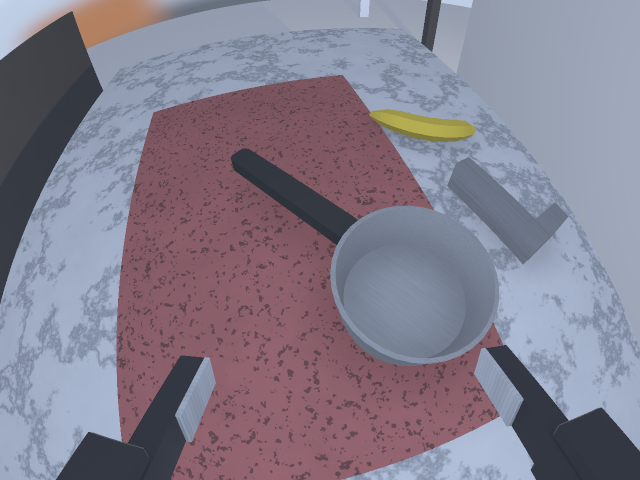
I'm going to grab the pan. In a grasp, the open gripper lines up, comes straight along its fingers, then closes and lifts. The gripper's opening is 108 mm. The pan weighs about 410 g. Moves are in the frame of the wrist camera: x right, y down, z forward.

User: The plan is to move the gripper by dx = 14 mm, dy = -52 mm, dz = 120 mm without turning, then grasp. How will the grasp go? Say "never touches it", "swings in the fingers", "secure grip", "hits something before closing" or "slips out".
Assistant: swings in the fingers
